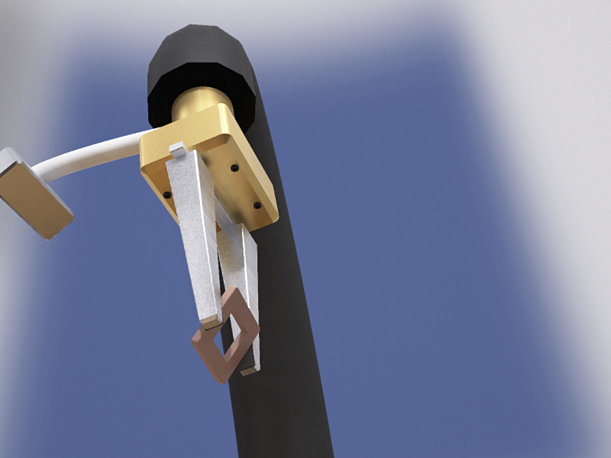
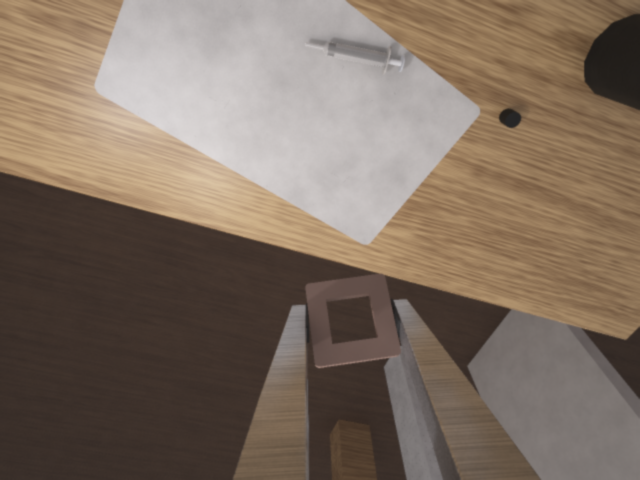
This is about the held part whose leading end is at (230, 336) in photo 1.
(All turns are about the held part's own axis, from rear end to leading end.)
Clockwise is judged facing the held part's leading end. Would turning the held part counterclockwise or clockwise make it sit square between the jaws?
counterclockwise
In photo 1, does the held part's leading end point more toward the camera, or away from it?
toward
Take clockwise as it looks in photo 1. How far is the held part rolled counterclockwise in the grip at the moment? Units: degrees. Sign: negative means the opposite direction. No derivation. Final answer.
-5
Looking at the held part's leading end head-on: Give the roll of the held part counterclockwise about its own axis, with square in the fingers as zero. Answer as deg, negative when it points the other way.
-5
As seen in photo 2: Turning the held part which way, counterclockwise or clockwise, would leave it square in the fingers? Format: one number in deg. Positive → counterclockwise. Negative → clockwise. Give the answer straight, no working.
-5
